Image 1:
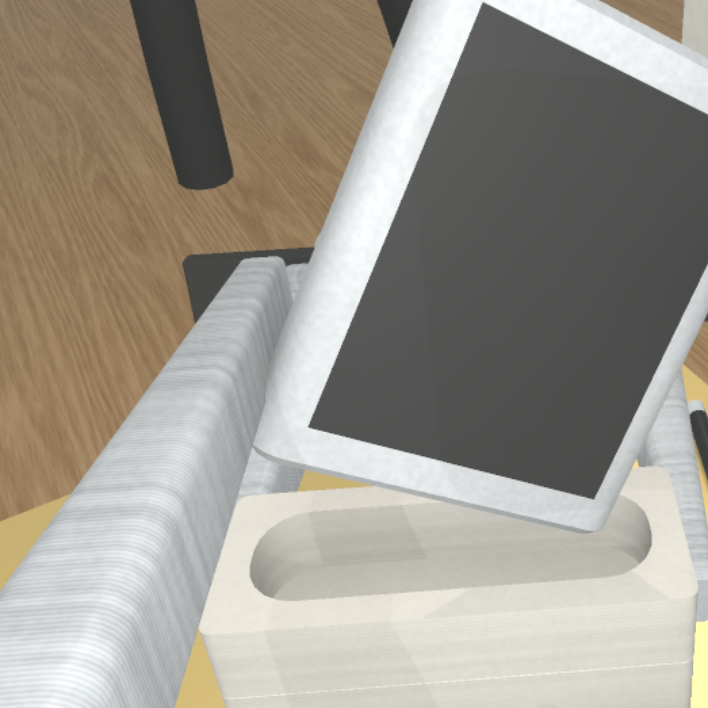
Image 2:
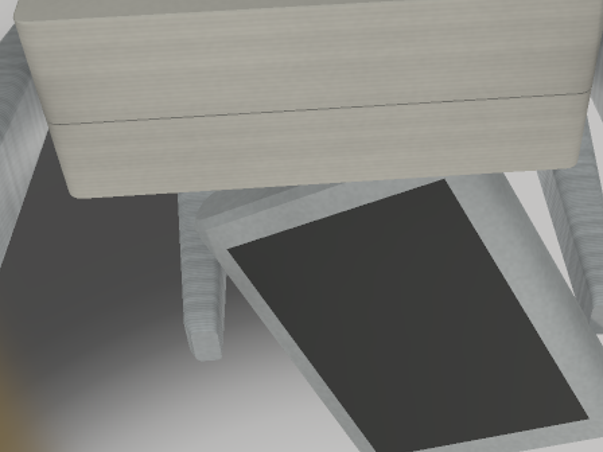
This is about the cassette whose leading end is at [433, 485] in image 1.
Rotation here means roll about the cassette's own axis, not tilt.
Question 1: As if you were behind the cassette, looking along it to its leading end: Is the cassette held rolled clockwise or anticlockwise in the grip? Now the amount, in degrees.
anticlockwise, 18.7 degrees
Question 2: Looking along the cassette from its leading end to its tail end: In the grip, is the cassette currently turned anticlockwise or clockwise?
clockwise
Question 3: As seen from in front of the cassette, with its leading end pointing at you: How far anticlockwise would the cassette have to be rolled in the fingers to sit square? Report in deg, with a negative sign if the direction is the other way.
18.7
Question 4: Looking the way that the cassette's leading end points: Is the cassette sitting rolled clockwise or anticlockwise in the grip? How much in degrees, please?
anticlockwise, 18.7 degrees
